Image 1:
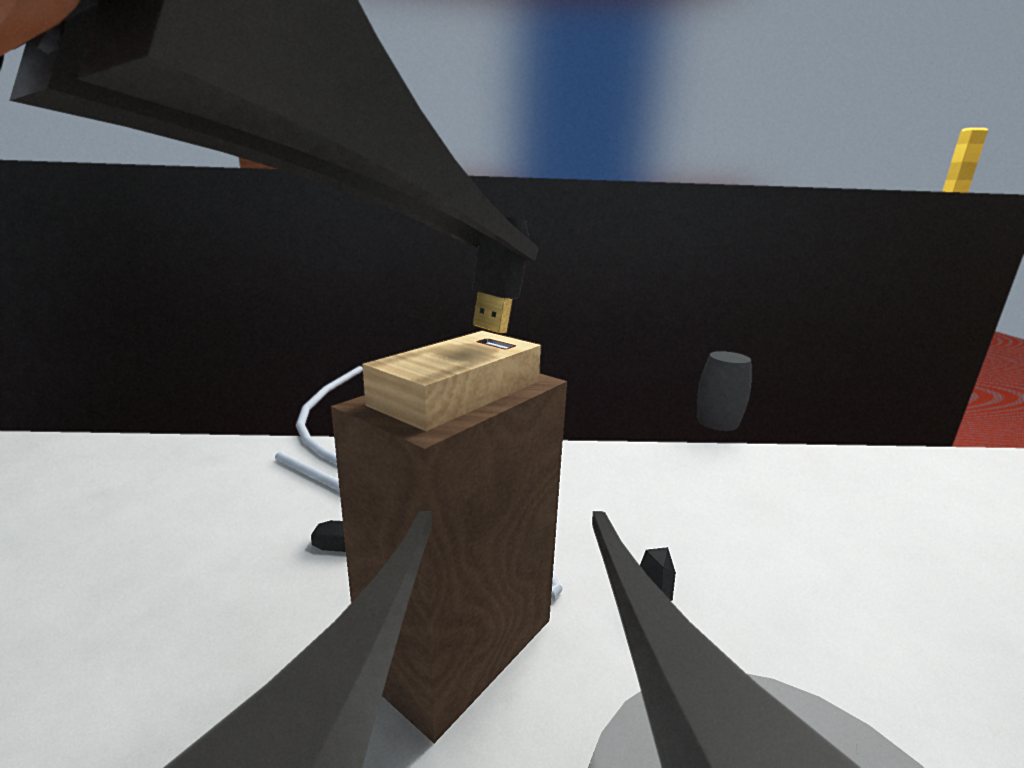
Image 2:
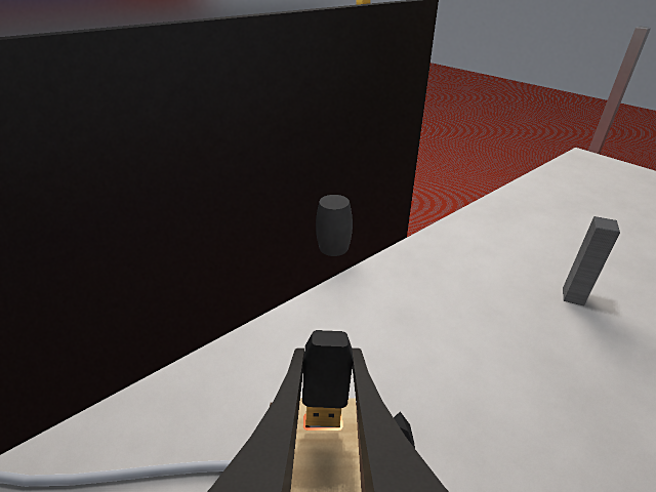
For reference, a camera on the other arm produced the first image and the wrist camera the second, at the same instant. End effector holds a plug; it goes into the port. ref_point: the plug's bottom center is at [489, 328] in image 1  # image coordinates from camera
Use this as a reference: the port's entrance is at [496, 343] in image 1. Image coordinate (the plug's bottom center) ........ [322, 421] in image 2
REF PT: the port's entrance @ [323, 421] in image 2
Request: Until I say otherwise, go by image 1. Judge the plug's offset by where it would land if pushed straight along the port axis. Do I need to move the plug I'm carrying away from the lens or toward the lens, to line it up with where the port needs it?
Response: I need to move it away from the lens.
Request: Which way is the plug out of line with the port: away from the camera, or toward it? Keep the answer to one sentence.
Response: It is out of line toward the camera.
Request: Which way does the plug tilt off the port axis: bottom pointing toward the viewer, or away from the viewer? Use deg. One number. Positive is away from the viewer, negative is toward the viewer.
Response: -4
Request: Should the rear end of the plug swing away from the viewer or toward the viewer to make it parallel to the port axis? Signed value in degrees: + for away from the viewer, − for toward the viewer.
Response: -4
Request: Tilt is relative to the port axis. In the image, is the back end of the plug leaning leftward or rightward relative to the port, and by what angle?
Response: Rightward, 8°
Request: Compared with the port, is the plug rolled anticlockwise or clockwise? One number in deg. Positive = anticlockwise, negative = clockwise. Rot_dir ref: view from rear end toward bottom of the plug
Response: 0
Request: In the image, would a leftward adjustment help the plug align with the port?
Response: No
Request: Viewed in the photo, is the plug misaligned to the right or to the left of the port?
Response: Left
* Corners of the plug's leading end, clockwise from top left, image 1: [472, 324], [480, 324], [506, 332], [498, 333]
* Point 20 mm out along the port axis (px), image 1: [497, 287]
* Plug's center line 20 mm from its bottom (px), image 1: [499, 270]
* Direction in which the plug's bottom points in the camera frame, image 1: [-0.18, 0.95, 0.27]
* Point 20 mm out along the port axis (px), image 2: [322, 388]
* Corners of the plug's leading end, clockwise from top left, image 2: [305, 415], [339, 416], [339, 427], [305, 426]
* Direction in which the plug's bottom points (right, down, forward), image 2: [-0.07, 0.89, 0.45]
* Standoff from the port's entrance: 6.1 mm
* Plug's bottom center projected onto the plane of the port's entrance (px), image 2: [322, 431]
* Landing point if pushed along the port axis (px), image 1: [489, 345]
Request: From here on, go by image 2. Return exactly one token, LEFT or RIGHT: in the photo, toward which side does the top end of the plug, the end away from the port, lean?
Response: RIGHT
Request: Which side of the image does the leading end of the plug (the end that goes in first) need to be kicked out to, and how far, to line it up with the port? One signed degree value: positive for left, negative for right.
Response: -4°
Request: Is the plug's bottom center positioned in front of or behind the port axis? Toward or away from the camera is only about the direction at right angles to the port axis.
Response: In front
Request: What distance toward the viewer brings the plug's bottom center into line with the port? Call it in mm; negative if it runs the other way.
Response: -3.7
